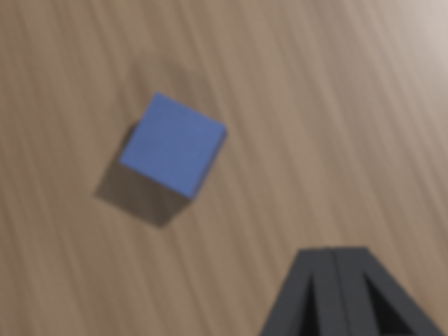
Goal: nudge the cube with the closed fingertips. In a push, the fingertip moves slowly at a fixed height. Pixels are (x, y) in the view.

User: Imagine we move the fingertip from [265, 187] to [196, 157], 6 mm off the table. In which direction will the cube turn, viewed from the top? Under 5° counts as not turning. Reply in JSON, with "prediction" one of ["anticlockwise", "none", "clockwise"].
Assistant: {"prediction": "none"}
